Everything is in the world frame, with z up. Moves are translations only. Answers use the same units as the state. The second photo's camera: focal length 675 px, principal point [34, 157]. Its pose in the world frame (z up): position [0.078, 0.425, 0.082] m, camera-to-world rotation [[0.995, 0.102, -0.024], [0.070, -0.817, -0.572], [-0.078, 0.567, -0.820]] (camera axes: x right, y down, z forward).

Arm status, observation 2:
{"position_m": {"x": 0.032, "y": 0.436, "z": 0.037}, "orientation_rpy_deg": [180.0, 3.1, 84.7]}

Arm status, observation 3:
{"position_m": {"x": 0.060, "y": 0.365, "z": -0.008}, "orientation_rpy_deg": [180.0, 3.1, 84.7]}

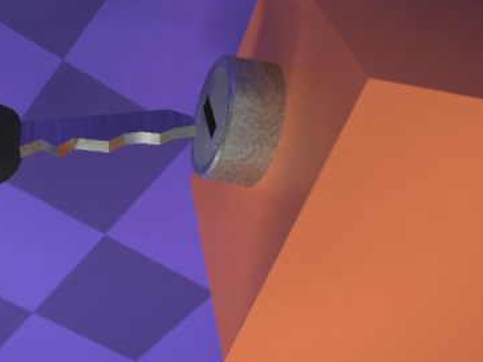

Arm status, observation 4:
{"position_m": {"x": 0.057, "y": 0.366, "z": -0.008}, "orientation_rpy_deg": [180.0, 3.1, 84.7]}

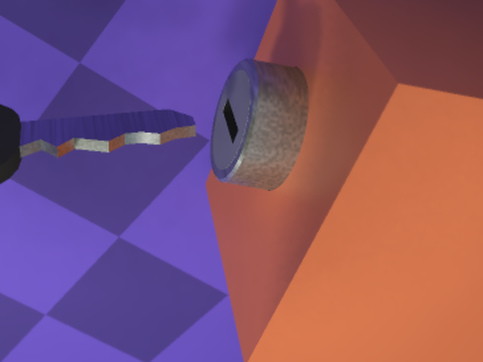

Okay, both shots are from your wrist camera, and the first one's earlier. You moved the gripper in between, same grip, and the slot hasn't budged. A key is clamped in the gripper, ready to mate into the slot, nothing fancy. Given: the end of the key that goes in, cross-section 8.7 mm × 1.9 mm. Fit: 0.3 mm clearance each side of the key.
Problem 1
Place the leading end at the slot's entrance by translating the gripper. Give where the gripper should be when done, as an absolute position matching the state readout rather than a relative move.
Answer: {"x": 0.062, "y": 0.368, "z": -0.007}
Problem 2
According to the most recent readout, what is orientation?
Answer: [180.0, 3.1, 84.7]
